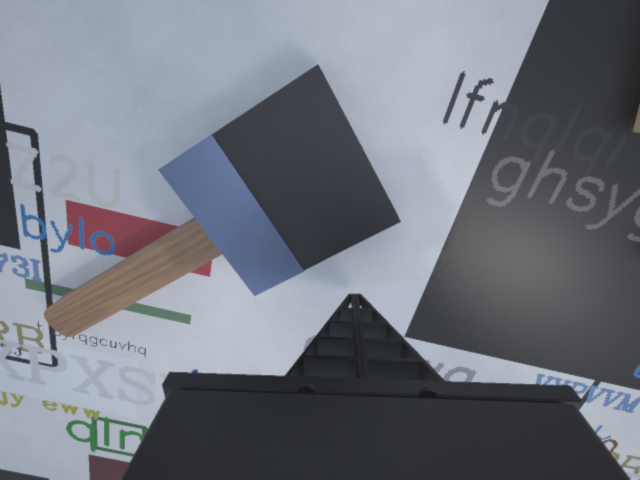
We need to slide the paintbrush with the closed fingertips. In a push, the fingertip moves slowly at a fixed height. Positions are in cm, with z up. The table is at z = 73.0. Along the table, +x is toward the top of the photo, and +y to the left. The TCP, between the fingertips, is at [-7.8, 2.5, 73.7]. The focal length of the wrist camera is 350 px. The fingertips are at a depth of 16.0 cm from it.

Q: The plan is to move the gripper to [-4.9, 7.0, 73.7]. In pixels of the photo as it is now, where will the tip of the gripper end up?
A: [251, 238]

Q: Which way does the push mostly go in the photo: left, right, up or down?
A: left

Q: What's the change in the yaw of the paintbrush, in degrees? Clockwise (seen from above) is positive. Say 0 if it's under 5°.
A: 0
